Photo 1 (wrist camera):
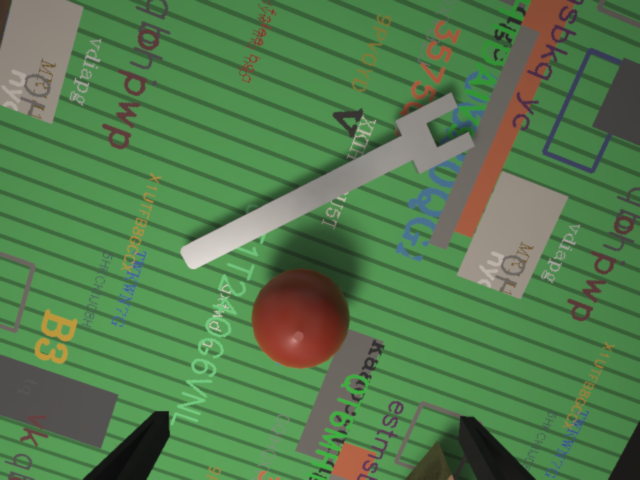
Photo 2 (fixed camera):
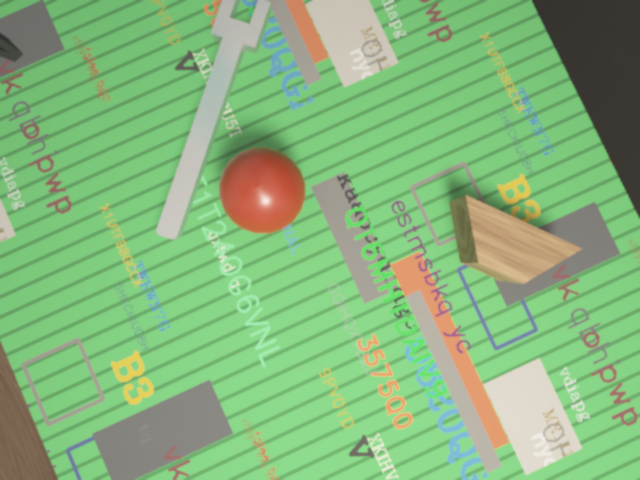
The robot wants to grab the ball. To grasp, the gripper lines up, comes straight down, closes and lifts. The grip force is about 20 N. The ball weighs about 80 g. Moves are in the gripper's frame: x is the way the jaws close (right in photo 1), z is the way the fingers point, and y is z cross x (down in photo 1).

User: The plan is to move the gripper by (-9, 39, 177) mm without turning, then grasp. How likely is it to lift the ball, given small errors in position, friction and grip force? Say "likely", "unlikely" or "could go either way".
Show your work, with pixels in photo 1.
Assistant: Open fingertips: (247, 322) and (356, 324)
Their height above the table: 40 mm
Way in: clear.
The fingers overlap it by 24 mm from their tips.
Width at the pads: 60 mm
Once gripped, the pads press on it about 10° from head-on.
Weight: about 80 g
Center of mass: (300, 317), 1 mm horizontally from the middle of where it's gripped
The pads can hold that.
Answer: likely

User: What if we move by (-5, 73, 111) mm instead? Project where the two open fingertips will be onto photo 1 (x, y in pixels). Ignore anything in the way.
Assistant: (234, 433) and (372, 435)

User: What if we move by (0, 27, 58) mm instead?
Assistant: (222, 401) and (407, 405)

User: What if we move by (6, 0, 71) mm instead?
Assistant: (244, 321) and (421, 324)

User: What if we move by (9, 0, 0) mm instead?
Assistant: (209, 424) and (498, 429)

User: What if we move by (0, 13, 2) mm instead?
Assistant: (174, 465) and (453, 470)

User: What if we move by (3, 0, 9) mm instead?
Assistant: (191, 404) and (459, 409)

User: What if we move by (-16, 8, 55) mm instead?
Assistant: (175, 356) and (368, 360)

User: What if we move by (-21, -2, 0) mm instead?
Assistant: (79, 412) and (371, 417)
